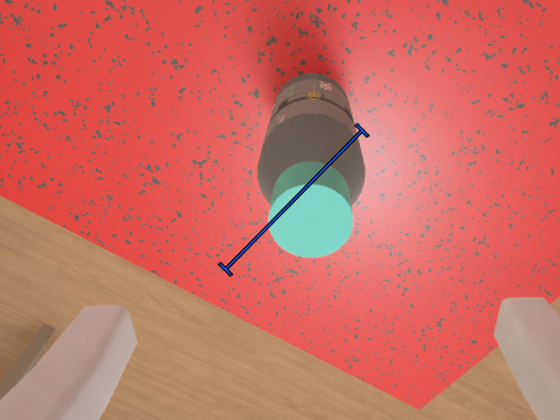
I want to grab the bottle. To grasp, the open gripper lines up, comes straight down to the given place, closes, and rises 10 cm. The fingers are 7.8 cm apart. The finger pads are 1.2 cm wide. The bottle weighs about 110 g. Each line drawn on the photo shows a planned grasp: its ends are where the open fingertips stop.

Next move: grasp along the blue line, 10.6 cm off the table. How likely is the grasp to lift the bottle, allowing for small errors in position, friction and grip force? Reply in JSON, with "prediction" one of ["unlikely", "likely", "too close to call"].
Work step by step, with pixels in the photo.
Open fingertips: [225, 269] and [362, 130]
Way in: clear.
The fingers overlap it by 2.0 cm from their tips.
Width at the pads: 2.9 cm
Once gripped, the pads press on it head-on.
Weight: about 110 g
Center of mass: [311, 146], 0.3 cm horizontally from the middle of where it's gripped
The pads can hold that.
Answer: {"prediction": "likely"}
